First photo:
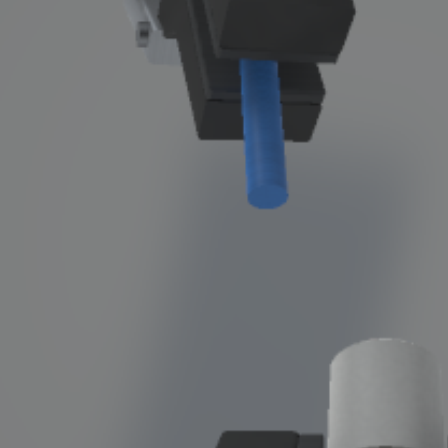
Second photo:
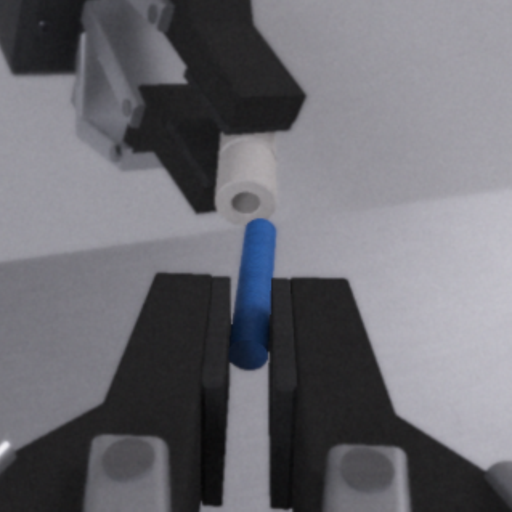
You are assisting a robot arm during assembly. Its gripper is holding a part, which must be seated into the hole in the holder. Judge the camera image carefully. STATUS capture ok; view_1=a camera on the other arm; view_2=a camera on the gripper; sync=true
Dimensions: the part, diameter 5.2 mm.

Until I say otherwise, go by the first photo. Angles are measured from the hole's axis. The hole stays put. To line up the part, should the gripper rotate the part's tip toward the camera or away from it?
Rotate the tip 5° toward the camera.
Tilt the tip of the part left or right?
Left
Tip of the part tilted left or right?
Right
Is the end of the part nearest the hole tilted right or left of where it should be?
right
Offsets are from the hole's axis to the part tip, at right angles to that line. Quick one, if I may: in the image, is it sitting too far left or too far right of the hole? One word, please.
left
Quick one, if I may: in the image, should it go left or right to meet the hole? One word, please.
right
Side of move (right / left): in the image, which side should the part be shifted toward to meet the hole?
Right
